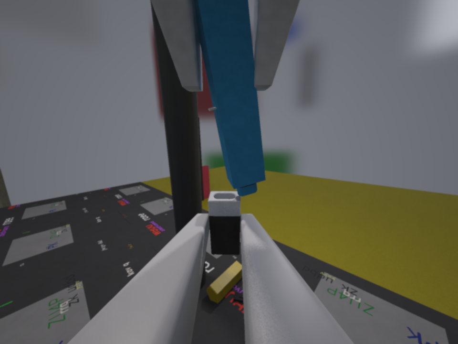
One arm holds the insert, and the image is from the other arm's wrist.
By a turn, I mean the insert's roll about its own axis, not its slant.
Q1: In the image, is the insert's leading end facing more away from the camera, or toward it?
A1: Away
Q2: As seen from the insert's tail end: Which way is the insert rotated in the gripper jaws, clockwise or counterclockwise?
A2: Counterclockwise
